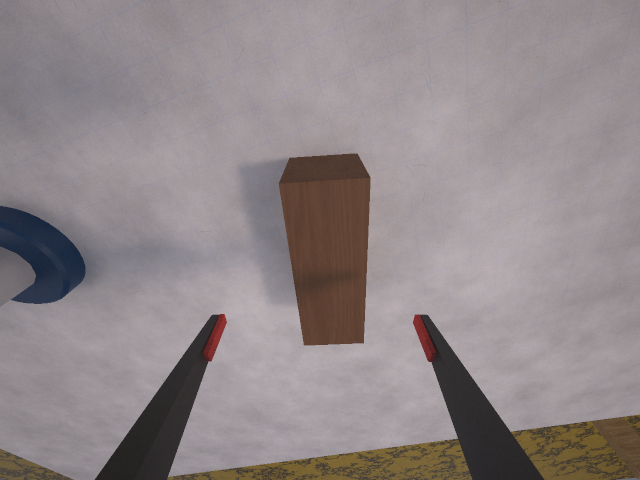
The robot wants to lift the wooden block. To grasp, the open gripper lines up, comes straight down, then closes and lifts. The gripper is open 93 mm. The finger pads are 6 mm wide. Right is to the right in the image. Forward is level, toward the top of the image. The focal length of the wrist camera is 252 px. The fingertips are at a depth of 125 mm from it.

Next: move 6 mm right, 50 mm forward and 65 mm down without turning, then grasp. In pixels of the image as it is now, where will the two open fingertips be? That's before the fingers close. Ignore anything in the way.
(253, 176) and (405, 177)

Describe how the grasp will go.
It's held firmly, and lifts cleanly.

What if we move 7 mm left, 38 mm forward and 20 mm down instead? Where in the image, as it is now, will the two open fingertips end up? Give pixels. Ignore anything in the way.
(210, 230) and (401, 230)

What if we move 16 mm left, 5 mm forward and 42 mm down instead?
(219, 260) and (368, 260)

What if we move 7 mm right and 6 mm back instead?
(242, 326) and (425, 326)

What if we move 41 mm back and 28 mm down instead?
(251, 327) and (388, 327)

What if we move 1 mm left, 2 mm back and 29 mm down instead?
(240, 282) and (396, 282)

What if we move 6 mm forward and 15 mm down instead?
(232, 287) and (406, 288)

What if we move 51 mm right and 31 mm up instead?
(332, 379) and (568, 379)

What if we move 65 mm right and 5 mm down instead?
(356, 310) and (538, 310)
